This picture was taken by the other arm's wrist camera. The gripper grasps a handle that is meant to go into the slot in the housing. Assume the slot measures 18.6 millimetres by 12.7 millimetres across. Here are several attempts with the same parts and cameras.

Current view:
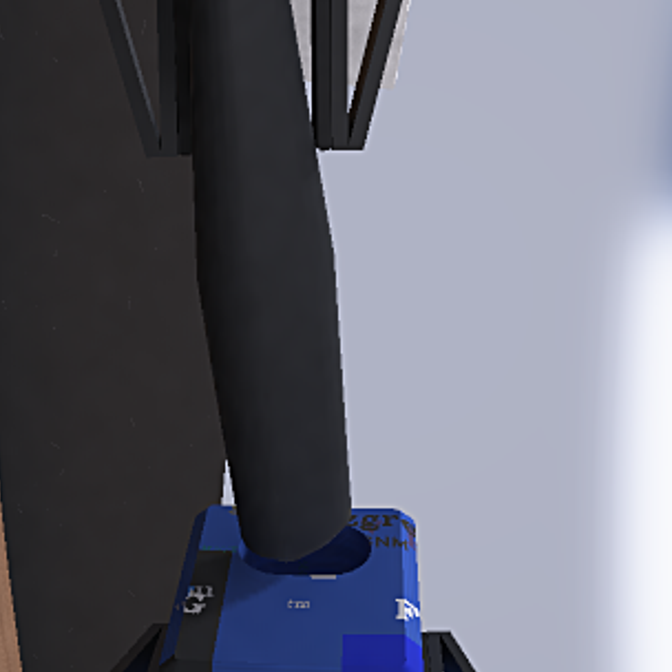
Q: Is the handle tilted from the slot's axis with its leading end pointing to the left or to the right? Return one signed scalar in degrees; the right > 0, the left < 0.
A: 4
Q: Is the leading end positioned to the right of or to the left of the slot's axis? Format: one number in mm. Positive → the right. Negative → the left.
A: -0.8
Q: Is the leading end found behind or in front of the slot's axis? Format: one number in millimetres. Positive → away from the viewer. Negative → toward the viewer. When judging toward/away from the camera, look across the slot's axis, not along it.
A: 0.4
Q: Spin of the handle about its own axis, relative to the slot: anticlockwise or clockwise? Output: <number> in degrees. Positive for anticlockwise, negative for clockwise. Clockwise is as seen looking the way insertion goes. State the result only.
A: 34
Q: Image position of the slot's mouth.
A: [305, 547]

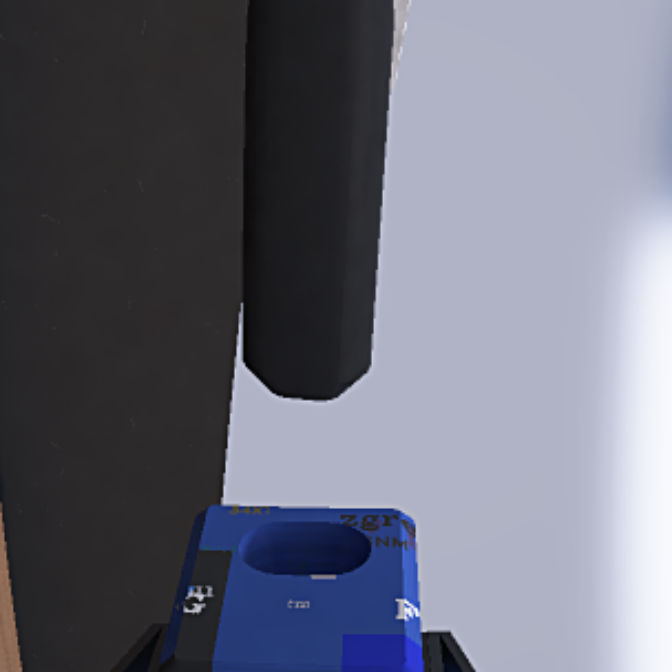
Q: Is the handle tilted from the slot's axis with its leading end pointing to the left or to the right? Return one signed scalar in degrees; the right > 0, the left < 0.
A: -2
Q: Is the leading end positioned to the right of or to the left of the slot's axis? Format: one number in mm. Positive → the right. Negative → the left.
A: 0.4
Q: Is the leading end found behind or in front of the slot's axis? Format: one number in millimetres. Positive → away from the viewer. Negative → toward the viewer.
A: -1.7
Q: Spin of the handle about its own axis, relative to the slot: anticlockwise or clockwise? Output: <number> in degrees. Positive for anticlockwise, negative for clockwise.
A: -5
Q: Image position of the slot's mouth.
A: [305, 547]

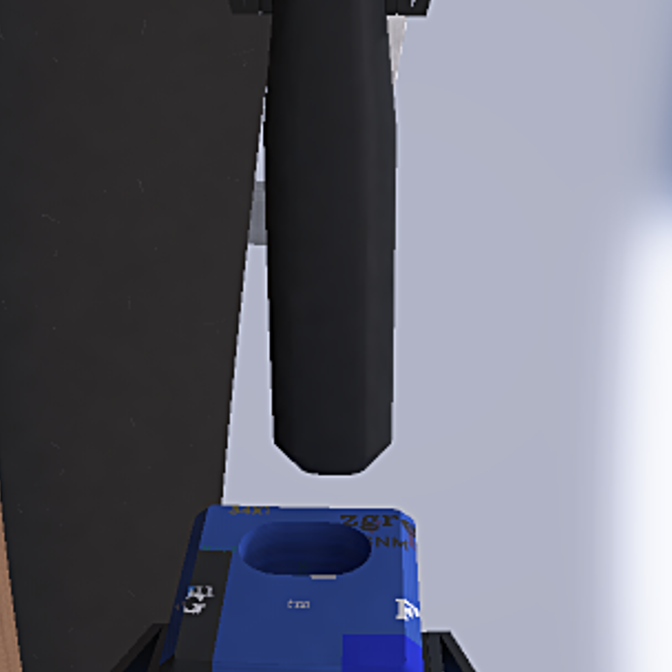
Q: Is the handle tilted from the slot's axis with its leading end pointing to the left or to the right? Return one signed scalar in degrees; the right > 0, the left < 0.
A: 1
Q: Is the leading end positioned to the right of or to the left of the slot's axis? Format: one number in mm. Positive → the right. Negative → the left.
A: 4.0
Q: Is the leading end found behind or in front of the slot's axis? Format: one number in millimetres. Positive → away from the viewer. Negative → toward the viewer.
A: 3.5
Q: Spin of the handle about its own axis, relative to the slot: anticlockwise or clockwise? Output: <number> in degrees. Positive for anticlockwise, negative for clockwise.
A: -1
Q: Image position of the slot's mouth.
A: [305, 547]

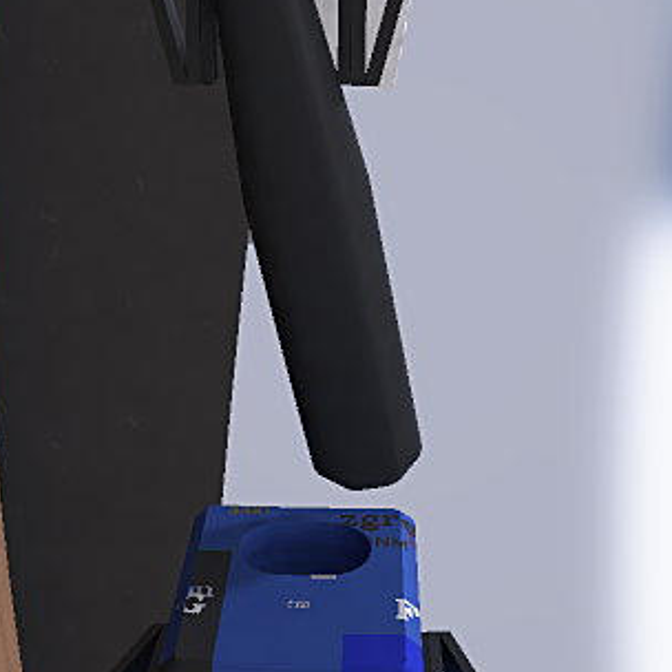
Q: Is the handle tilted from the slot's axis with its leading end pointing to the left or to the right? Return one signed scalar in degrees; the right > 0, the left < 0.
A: 11
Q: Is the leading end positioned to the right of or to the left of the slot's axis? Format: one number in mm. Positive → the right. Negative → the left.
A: 9.6
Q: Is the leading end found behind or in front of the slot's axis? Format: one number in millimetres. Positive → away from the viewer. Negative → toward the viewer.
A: 11.3
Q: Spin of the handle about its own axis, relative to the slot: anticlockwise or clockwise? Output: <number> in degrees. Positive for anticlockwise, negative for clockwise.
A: 0
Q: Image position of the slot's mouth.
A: [305, 547]

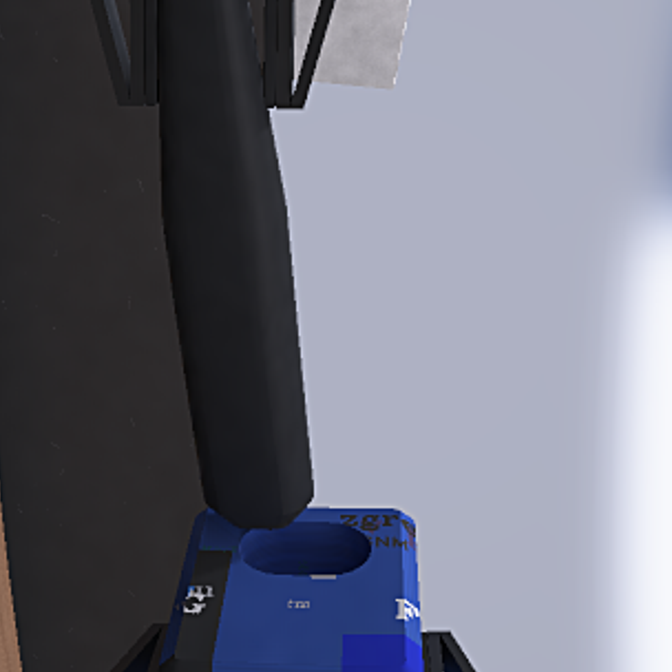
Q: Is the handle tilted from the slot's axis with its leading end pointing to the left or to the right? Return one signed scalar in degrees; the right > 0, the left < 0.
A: 4
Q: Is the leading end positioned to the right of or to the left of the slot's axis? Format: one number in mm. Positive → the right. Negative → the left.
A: -6.0
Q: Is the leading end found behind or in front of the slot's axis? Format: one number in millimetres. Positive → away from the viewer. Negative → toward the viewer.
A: 7.1
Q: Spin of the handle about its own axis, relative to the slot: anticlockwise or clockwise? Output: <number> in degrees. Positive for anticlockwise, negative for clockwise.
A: -8
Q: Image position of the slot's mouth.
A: [305, 547]

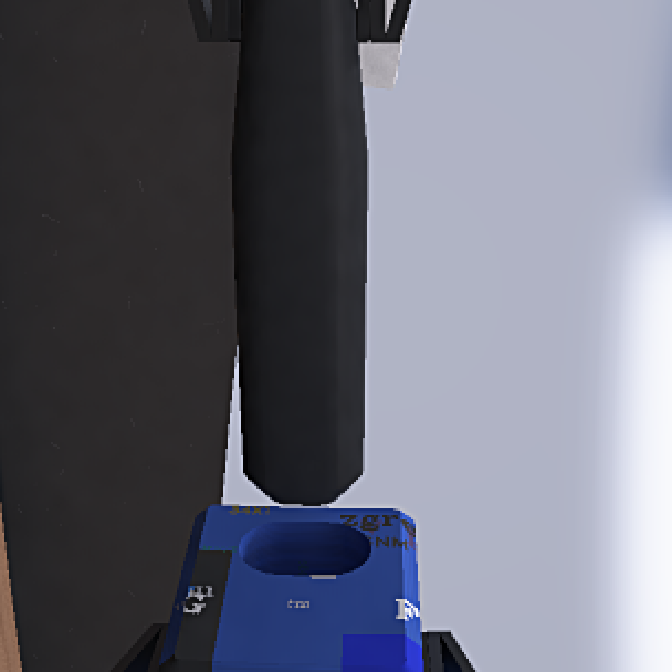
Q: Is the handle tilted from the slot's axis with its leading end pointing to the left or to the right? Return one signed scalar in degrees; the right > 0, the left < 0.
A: 0
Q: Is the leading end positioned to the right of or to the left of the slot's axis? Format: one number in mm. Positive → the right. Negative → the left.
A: 0.0
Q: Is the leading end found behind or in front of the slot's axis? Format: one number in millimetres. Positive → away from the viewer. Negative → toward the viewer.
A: 0.0
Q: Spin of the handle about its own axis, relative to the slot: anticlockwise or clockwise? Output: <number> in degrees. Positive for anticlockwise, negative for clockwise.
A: 0
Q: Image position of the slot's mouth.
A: [305, 547]

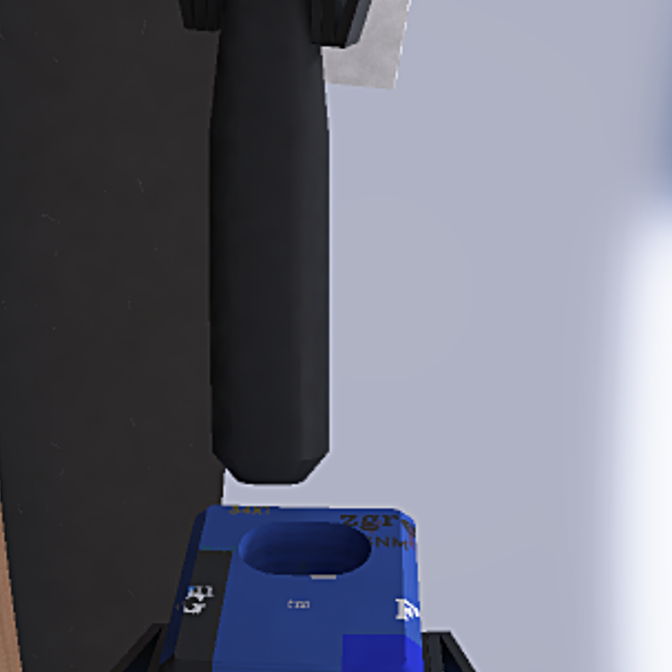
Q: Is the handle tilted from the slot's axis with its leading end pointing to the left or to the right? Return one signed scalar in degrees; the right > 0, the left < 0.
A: -1
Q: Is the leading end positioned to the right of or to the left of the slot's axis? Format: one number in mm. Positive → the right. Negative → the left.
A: -4.4
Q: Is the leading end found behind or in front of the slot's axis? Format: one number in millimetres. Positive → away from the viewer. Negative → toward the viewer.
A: 3.3
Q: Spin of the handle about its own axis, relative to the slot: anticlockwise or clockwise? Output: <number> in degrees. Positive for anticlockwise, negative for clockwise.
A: 0
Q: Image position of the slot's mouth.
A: [305, 547]

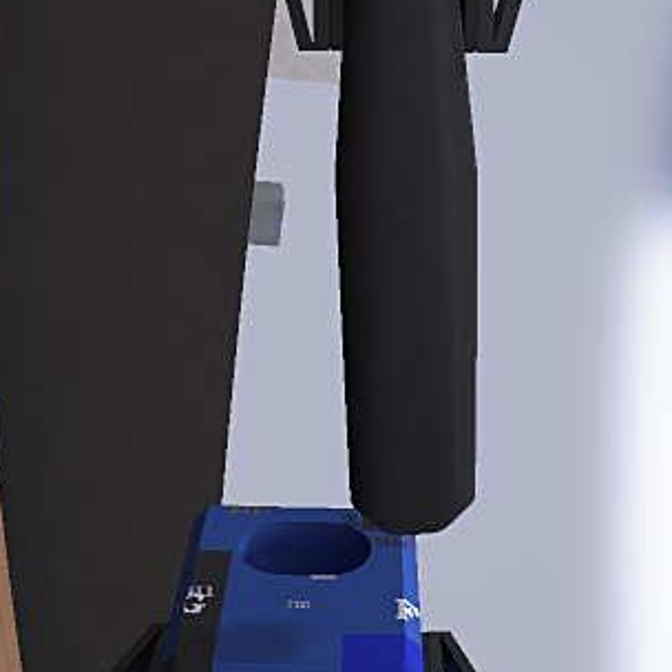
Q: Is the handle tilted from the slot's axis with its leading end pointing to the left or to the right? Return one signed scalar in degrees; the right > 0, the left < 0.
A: 3
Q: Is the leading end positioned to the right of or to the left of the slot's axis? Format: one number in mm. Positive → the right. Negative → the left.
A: 14.6
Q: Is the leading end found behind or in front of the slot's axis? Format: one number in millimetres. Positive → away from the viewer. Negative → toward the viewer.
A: -6.4
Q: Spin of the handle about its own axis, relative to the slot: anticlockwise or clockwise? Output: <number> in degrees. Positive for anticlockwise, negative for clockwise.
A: 4
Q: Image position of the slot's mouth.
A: [305, 547]
